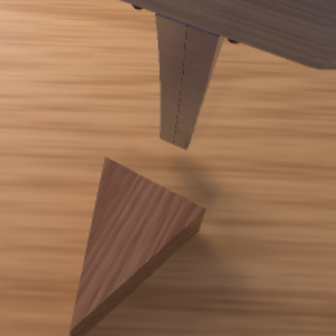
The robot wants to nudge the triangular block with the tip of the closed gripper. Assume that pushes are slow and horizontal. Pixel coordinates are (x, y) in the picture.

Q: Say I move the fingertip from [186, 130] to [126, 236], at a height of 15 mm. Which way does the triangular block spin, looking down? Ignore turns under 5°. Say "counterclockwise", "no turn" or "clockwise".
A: no turn
